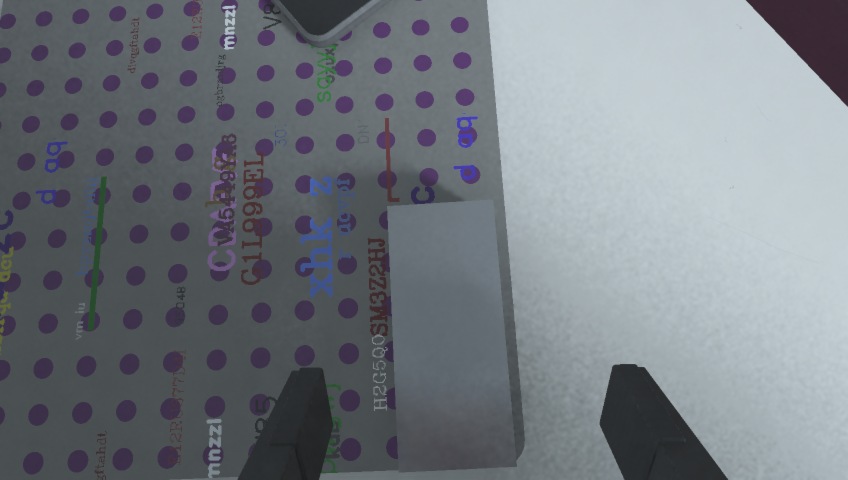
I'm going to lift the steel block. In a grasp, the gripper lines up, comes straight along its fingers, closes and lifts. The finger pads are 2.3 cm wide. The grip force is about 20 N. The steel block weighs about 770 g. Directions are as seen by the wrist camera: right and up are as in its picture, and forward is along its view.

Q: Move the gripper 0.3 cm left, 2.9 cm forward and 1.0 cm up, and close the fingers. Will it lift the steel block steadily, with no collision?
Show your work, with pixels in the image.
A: Open fingertips: (340, 340) and (562, 337)
Their height above the table: 2.0 cm
Way in: clear.
The fingers overlap it by 1.3 cm from their tips.
Width at the pads: 4.2 cm
Once gripped, the pads press on it head-on.
Weight: about 770 g
Center of mass: (447, 327)
The pads can hold that.
Answer: Yes.

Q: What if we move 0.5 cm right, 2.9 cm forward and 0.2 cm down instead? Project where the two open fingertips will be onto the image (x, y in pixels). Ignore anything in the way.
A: (360, 373) and (584, 371)

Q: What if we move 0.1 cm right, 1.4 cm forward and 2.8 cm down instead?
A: (340, 462) and (587, 461)

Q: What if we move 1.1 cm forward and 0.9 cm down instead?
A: (336, 413) and (590, 411)

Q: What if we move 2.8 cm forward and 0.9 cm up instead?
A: (346, 343) and (570, 341)
